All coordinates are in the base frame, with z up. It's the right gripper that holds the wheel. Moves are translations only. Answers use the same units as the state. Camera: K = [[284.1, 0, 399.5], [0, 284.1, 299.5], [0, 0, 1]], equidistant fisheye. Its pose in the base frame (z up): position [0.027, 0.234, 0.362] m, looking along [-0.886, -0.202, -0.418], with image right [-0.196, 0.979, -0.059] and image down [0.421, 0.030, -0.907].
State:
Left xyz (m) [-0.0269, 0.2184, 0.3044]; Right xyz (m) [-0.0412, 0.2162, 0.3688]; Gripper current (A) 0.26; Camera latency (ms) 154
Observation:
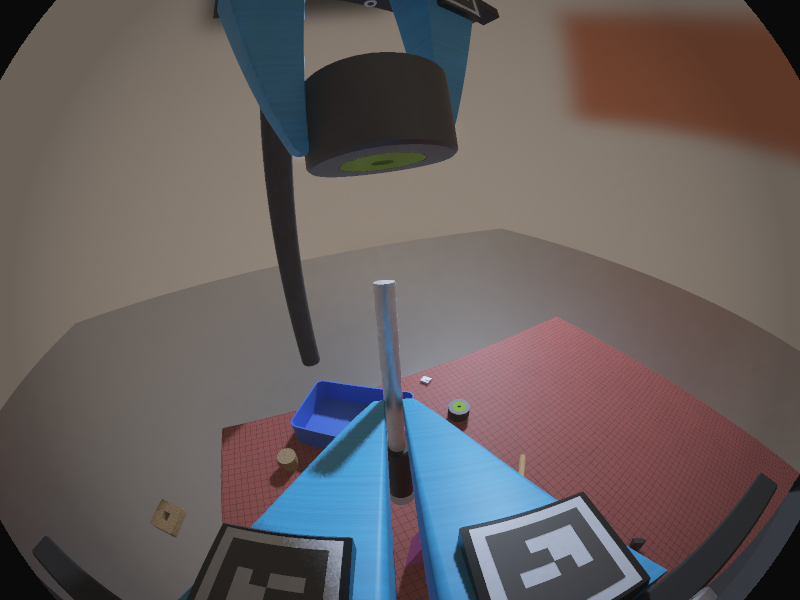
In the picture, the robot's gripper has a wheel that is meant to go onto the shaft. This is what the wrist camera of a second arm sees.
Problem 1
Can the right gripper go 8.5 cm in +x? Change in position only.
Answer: [0.0850, 0.0000, 0.0000]
